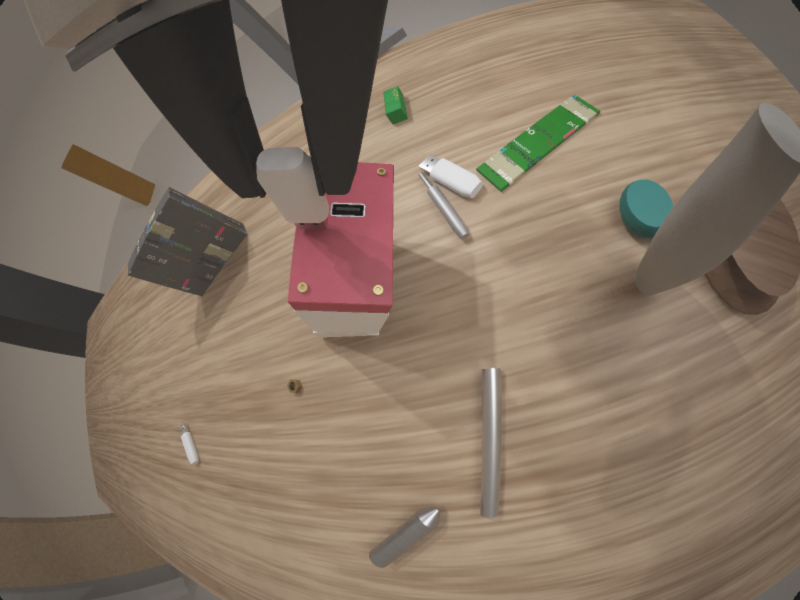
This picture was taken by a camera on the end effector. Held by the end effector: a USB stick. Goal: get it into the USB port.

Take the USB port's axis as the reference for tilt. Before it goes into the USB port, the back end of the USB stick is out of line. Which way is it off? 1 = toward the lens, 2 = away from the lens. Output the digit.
1
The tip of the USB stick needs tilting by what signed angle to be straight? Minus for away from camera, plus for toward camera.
+4°
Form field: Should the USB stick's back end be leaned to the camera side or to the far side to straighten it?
The back end should be leaned 4° to the far side.
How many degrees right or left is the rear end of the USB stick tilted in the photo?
5° left.
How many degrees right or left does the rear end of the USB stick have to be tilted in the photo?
5° right.
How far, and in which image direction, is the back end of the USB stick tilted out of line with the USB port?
5° to the left
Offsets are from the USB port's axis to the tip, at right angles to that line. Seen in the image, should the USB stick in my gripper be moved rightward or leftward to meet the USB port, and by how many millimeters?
Rightward, 15 mm
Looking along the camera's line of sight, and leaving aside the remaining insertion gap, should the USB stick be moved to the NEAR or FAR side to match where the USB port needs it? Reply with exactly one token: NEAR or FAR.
FAR
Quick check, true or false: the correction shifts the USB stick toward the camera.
False
